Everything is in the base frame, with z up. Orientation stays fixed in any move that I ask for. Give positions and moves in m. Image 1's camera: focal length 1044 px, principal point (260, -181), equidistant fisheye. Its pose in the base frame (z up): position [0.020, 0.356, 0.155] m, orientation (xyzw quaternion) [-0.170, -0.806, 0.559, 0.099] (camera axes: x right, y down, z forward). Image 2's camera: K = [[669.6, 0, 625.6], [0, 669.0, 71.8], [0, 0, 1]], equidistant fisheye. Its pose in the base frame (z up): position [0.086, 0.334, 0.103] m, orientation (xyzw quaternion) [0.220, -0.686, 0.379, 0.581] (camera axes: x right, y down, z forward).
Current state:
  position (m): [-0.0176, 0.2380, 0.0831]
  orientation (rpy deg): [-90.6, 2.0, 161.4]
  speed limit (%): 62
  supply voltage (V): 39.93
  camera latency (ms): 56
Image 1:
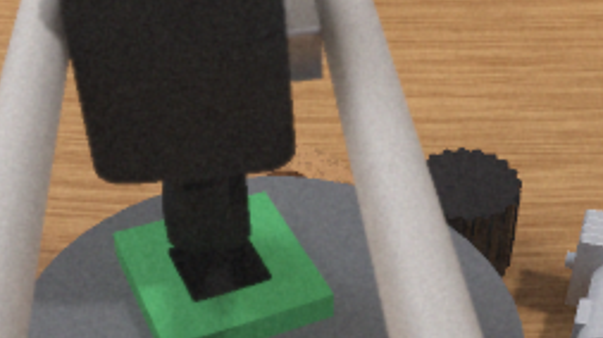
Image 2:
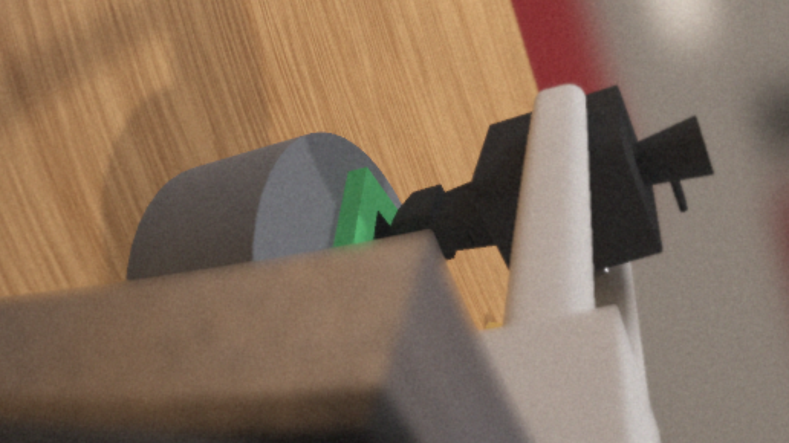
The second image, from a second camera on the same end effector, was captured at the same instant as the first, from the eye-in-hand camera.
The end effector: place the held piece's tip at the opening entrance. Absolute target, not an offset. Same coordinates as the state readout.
[-0.0170, 0.2424, 0.0806]
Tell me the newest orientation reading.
[-90.6, 2.0, 161.4]
